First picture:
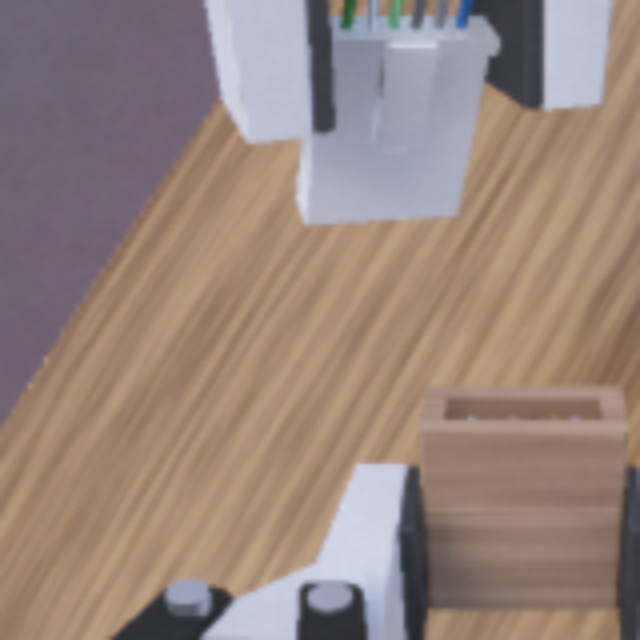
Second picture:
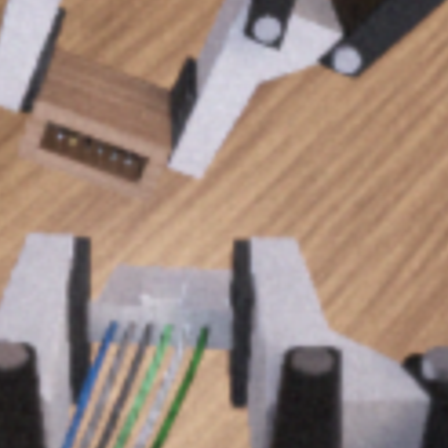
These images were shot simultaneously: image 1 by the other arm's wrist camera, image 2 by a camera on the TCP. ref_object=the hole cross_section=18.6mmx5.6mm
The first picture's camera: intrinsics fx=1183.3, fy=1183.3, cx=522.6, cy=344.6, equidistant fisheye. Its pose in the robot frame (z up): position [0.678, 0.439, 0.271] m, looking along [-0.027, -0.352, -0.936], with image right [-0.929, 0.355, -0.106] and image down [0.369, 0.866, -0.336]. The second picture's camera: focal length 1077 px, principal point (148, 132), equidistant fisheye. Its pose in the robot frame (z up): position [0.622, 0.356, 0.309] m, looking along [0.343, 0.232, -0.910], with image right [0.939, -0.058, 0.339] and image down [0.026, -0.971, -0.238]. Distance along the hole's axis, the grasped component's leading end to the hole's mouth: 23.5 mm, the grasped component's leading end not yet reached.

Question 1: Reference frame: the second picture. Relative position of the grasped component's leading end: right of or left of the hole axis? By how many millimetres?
Right, 14.5 mm
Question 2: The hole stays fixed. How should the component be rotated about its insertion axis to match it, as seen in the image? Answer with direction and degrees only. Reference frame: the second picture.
clockwise 21 degrees
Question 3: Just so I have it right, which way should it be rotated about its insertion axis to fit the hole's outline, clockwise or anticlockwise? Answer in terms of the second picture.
Clockwise
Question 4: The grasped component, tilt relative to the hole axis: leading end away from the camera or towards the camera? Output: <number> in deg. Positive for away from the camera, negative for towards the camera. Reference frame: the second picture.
17
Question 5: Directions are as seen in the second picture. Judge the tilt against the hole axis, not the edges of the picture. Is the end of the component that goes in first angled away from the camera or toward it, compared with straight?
away
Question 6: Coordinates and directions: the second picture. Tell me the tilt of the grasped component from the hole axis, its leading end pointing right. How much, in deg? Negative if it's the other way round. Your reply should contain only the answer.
6
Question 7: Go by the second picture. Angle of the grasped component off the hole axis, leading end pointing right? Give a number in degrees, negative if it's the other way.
6
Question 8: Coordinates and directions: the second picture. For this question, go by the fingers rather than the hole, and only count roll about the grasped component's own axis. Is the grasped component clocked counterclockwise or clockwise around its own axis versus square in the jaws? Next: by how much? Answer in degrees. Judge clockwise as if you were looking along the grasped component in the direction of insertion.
Clockwise, 1°
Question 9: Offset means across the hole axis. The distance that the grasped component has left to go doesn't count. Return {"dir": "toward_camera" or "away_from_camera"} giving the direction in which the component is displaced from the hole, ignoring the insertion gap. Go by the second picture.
{"dir": "away_from_camera"}
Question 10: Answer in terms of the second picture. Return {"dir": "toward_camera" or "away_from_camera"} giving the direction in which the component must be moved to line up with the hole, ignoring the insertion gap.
{"dir": "toward_camera"}
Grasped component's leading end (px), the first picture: (376, 209)
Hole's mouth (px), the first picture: (523, 408)
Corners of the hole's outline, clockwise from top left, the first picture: (446, 397), (599, 397), (602, 420), (443, 420)
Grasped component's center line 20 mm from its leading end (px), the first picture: (399, 57)
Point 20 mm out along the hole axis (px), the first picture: (523, 253)
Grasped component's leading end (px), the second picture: (173, 282)
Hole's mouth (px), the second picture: (93, 152)
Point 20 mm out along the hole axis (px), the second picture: (85, 209)
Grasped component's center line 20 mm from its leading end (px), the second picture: (161, 319)
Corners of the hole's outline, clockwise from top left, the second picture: (48, 120), (150, 157), (138, 184), (37, 147)
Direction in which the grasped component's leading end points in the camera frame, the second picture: [0.10, -0.12, 0.99]
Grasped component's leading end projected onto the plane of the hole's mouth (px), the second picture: (173, 209)
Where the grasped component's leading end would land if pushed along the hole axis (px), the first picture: (386, 388)
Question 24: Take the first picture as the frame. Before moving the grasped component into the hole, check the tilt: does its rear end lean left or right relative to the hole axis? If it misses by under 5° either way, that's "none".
Right
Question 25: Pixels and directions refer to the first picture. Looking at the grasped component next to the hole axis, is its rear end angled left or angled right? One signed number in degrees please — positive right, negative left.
10
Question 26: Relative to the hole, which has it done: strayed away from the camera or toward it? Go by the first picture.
away
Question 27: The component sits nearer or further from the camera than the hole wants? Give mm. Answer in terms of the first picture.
Further, 6.2 mm.
